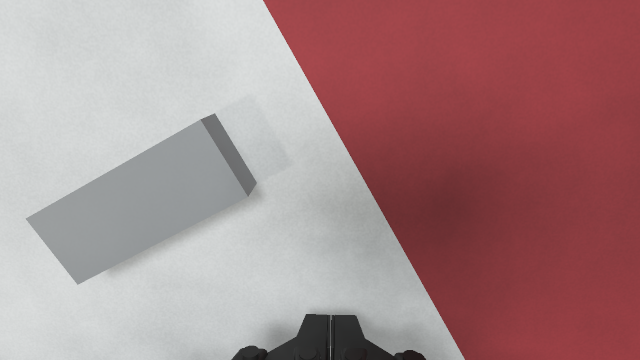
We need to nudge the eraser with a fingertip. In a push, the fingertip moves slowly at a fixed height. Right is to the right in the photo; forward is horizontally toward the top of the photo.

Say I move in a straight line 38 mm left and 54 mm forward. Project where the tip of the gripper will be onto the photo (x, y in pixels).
(197, 162)

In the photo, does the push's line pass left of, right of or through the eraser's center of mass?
Right of it

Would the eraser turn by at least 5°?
Yes.
